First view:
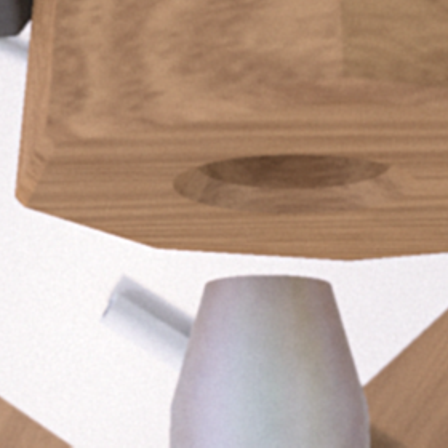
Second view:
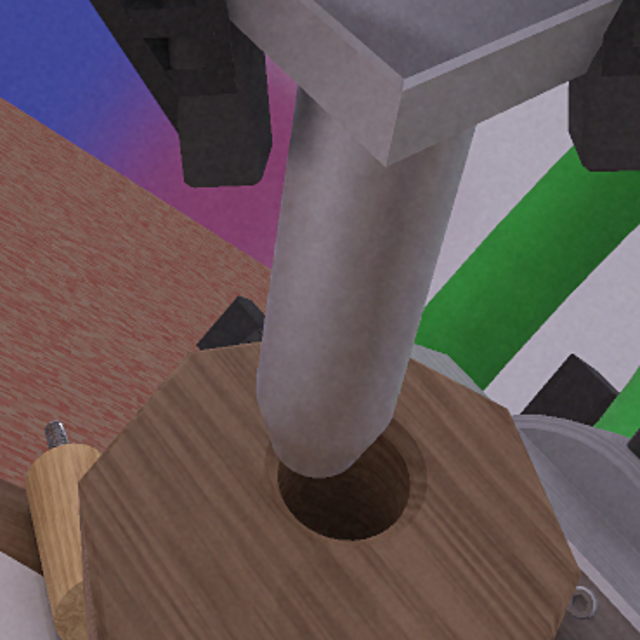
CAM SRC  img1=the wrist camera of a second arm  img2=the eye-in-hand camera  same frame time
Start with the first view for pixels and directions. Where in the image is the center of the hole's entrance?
(293, 187)
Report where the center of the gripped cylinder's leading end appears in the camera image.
(268, 285)
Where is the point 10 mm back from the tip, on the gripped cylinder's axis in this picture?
(268, 410)
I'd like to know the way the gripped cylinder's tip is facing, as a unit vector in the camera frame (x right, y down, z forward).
[0.00, -0.91, 0.42]
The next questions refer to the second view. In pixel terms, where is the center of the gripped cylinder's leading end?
(316, 437)
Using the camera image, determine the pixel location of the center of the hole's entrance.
(346, 470)
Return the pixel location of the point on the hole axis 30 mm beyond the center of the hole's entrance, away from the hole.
(382, 321)
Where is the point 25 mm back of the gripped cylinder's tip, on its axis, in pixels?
(344, 306)
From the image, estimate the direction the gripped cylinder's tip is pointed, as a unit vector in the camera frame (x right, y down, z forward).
[-0.11, 0.73, 0.68]
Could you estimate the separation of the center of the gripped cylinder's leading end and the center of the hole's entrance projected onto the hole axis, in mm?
7.5
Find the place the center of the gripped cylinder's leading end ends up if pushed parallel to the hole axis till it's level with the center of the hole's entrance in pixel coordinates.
(309, 470)
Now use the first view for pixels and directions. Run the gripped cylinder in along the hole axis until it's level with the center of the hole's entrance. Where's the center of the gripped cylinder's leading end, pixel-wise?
(267, 198)
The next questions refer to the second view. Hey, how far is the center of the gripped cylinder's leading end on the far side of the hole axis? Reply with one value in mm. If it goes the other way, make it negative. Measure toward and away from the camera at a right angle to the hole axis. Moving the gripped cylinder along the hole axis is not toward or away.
-1.3
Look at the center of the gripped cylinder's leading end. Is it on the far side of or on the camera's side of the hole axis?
camera's side
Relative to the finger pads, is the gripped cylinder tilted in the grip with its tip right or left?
left
